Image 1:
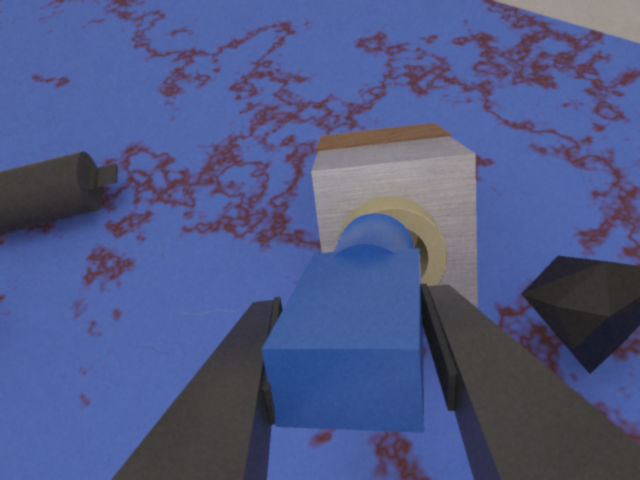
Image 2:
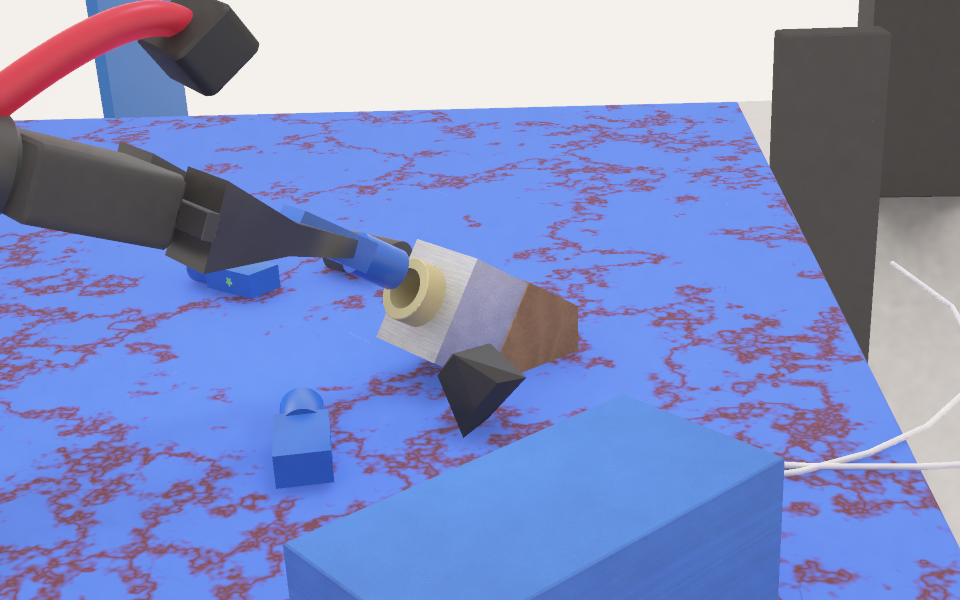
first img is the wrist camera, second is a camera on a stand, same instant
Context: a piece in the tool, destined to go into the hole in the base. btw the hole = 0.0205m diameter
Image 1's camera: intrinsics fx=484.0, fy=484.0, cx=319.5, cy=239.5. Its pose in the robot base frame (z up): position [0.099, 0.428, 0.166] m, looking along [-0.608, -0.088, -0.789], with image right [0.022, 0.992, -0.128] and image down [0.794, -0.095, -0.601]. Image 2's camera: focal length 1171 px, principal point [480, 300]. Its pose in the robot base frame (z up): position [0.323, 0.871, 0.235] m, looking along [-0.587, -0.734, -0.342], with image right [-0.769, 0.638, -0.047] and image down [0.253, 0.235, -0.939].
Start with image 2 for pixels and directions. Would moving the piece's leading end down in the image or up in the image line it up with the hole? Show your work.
Leading end at [396, 270], hole at [404, 288]
Gap along the axis ≈ 5.3 mm
Pushed straight in, it lands at [404, 274]
Its miss has a component of 12.9 px up in the image
Scale that way ≈ 2.08 px/mm
Offset = 12.9 / 2.08 = 6.2 mm
Final answer: down

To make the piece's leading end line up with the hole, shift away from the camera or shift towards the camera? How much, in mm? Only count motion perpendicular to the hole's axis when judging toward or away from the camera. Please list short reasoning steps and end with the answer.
Image 2: leading end at [396, 270], hole at [404, 288]
Image 1: leading end at [376, 247], hole at [392, 260]
Let g be the gap along the axis, d the offset away from image 2's camera, and s the offset downward in image 2
s ≈ -6.2 mm
In image 2 it looks 6.9 mm out along the axis: 0.78 g + 0.63 d = 6.9
In image 1 it looks -3.4 mm across the axis (right is positive): -0.98 d - 0.18 s = -3.4
Solving: g = 5.1 mm, d = 4.6 mm
Final answer: towards, 4.6 mm

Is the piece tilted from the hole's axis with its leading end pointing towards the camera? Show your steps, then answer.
If it were straight, the piece would be seen about 52° from end-on
It's seen about 60° from end-on
Its tail end leans 60 - 52 = 8° away from the camera, so its leading end points towards the camera
Final answer: yes
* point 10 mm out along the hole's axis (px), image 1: [395, 274]
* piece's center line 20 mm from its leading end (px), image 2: [363, 255]
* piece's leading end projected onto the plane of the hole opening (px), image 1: [374, 241]
